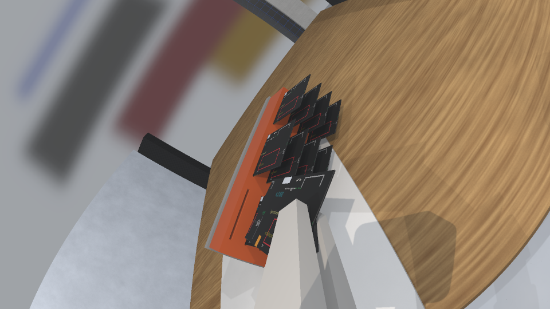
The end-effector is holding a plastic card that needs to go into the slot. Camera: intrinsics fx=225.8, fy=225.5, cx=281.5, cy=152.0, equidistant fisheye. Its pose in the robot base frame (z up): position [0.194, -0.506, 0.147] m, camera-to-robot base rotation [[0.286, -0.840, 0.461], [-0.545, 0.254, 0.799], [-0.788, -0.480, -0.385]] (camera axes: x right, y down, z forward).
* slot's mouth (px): (239, 214)
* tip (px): (259, 208)
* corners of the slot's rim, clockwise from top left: (247, 189), (249, 190), (231, 239), (229, 238)
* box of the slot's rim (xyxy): [229, 189, 249, 239]
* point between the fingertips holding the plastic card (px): (302, 211)
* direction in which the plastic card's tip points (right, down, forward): [-0.39, 0.16, 0.90]
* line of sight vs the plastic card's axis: 18°
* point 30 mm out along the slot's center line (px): (252, 213)

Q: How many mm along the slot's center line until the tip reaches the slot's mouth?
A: Unclear from this far: about 42 to 66 mm. A closer look would settle it.
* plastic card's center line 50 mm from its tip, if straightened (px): (295, 204)

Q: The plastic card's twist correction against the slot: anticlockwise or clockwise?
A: The twist correction is anticlockwise.

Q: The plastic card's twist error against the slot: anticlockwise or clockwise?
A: The twist error is clockwise.

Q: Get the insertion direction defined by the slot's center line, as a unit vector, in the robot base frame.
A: [0.00, 1.00, 0.00]

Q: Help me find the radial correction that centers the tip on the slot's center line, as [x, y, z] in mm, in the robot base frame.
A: [-2.7, 0.0, -3.5]

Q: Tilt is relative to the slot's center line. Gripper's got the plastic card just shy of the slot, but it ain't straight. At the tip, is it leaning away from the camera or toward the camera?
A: Away

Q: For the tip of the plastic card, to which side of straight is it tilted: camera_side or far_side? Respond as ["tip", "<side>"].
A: ["tip", "far_side"]

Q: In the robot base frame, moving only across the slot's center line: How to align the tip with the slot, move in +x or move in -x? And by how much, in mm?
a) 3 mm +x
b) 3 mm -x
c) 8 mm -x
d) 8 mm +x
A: b

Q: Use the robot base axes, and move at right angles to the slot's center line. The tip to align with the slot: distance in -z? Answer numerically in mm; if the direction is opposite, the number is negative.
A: 3

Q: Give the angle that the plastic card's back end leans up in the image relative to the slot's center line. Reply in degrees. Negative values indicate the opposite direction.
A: -6

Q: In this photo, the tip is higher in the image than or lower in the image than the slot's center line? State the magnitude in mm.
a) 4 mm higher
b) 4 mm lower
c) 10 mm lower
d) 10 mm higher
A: a
